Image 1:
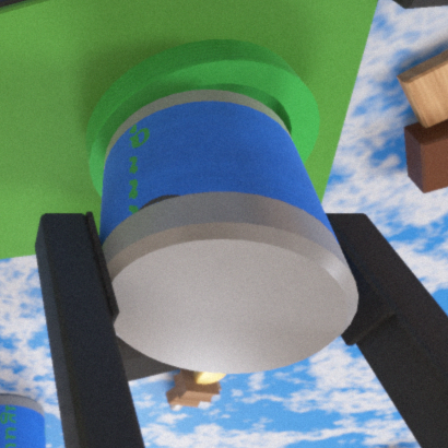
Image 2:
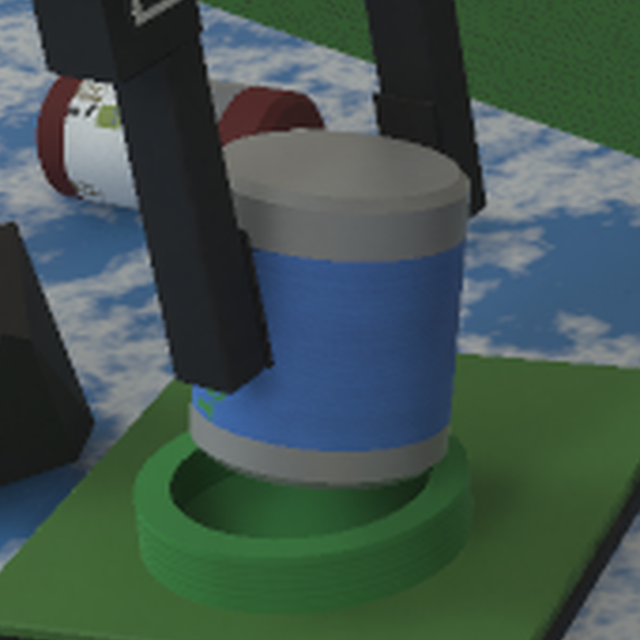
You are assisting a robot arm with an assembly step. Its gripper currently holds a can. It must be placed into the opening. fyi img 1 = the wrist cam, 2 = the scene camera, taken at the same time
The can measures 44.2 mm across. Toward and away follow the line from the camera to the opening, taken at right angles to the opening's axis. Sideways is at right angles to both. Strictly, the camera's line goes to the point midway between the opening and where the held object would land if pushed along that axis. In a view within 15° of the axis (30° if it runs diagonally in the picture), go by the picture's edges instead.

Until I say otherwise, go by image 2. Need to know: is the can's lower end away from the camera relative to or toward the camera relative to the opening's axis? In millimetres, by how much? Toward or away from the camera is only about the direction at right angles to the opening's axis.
Away, 1 mm
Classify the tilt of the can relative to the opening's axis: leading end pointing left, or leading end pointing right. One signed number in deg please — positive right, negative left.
-9
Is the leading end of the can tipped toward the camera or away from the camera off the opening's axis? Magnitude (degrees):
Toward, 6°
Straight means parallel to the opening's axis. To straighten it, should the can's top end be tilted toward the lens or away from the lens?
Toward the lens, 6 degrees.
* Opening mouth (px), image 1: x=197, y=155
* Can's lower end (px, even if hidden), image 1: x=191, y=160
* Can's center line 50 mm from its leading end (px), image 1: x=215, y=313
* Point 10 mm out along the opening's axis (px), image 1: x=207, y=179
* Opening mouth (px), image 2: x=300, y=475
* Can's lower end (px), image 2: x=317, y=446
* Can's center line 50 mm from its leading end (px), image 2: x=339, y=165
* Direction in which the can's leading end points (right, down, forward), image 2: [-0.07, 0.94, 0.33]
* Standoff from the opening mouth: 4 mm
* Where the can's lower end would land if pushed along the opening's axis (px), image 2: x=320, y=469
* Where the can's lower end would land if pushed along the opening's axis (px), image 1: x=186, y=150
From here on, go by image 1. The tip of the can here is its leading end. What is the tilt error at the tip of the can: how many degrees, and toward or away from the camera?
9° away from the camera
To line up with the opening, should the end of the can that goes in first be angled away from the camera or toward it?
toward
